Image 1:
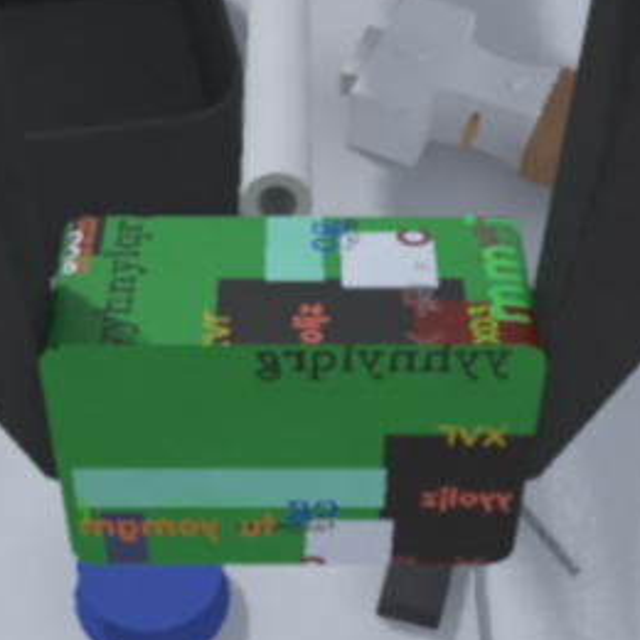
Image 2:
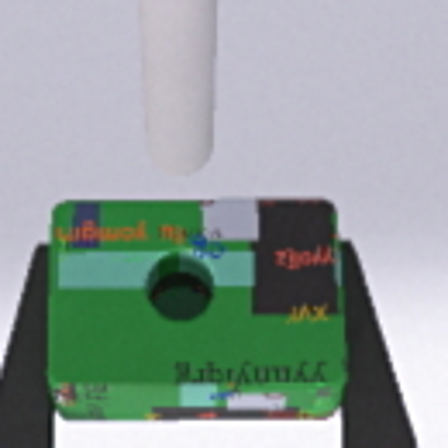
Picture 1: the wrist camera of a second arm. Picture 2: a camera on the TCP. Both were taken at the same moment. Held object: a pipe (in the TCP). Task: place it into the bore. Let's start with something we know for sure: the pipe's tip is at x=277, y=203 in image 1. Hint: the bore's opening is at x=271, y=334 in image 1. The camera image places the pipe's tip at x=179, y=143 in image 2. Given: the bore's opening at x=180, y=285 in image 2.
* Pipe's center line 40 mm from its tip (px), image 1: x=279, y=15
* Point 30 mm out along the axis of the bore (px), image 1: x=274, y=150
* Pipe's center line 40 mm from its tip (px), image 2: x=177, y=13
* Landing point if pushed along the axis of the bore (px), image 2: x=181, y=228
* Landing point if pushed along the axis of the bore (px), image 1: x=274, y=396
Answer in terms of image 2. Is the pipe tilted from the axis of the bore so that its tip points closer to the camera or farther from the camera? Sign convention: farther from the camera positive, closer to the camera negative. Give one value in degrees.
2
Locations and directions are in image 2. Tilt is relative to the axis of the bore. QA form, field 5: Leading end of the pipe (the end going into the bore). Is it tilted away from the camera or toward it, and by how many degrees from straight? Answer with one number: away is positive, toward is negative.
2°
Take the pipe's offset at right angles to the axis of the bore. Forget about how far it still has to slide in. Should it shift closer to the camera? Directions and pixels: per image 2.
Yes
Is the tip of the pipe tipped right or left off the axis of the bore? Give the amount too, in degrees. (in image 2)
0°
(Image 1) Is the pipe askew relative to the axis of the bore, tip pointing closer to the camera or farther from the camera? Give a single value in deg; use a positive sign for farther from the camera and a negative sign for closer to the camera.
2
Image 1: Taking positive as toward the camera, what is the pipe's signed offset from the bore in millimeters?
-7.1 mm
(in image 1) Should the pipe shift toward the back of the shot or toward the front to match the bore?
Toward the front
